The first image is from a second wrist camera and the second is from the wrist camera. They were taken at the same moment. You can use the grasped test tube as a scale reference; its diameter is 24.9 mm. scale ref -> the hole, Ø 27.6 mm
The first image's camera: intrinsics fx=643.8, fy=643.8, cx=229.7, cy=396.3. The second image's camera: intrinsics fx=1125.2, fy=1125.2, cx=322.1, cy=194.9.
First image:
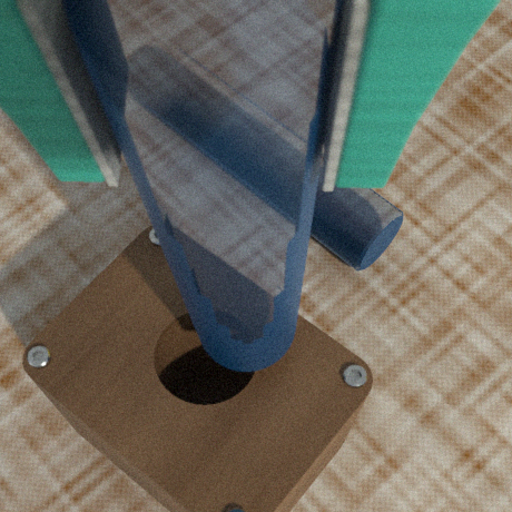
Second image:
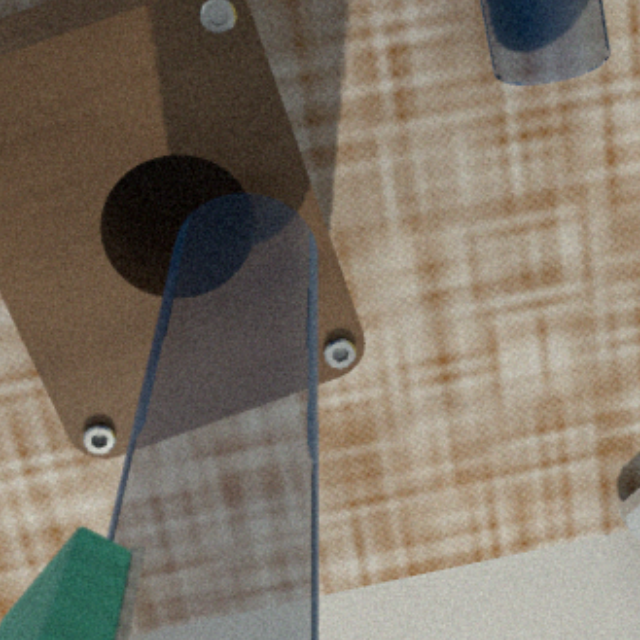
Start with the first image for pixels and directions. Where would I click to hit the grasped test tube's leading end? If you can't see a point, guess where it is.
(246, 324)

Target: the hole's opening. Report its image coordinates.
(205, 355)

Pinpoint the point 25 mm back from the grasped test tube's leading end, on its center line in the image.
(242, 292)

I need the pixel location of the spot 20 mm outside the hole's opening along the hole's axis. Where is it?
(200, 321)

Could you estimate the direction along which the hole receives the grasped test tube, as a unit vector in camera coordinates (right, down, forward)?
[0.02, 0.34, 0.94]

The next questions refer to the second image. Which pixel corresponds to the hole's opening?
(178, 228)

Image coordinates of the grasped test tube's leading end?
(246, 254)

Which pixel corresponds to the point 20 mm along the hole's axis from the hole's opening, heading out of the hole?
(179, 270)

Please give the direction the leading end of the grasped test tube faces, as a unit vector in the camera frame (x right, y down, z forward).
[0.00, -0.44, 0.90]

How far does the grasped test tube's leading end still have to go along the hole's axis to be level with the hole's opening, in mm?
9 mm

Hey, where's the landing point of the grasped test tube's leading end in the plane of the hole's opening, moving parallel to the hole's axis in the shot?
(243, 235)

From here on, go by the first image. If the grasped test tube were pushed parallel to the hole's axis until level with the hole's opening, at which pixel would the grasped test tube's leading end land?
(246, 340)

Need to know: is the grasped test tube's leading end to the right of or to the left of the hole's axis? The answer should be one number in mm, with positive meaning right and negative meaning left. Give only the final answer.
11

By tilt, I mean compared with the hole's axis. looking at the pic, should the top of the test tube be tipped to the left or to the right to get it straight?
right

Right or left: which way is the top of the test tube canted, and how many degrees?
Left, 3 degrees

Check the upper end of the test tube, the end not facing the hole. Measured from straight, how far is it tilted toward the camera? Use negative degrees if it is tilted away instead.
10°

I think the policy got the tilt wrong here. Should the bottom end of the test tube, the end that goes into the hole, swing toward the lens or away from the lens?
toward

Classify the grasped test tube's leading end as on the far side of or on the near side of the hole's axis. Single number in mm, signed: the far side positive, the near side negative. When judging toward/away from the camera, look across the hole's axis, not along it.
4

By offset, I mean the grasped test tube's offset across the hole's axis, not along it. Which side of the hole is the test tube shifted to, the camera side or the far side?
The far side, 4 mm.

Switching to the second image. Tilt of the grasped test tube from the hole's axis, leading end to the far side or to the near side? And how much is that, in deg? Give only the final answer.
near side, 7°

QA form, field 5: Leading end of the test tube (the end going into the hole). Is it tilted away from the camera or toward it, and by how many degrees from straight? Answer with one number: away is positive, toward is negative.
-7°
